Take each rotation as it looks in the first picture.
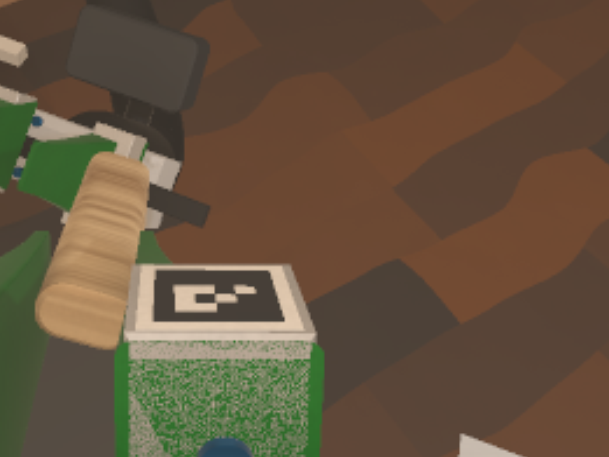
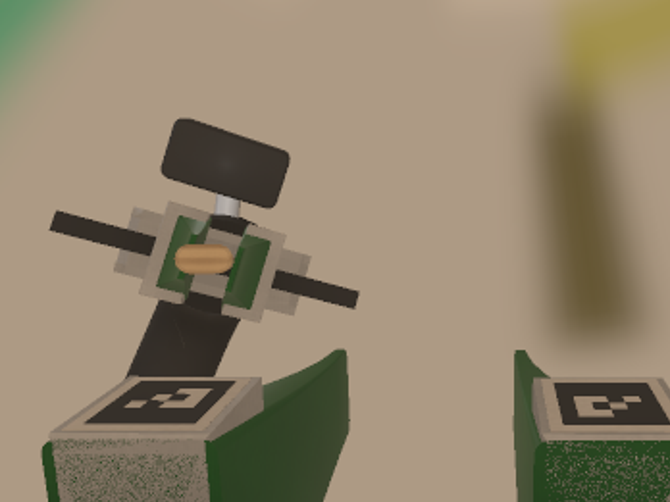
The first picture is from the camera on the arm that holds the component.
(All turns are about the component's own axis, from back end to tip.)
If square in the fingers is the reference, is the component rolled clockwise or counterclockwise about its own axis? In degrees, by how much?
clockwise, 17°
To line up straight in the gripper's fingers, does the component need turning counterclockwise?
yes
